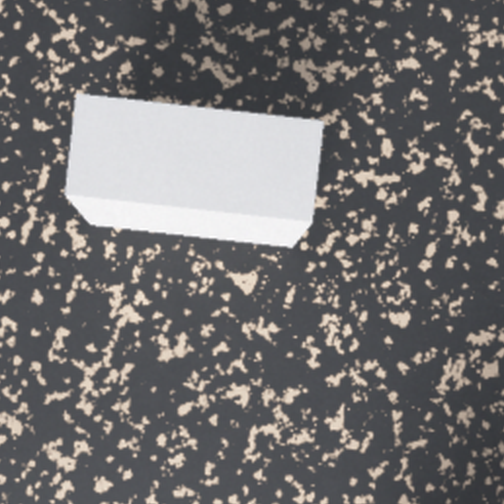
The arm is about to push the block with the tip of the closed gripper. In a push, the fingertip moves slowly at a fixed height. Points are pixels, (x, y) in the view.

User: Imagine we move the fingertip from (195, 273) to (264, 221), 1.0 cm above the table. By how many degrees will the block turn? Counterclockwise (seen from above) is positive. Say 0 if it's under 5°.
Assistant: 20
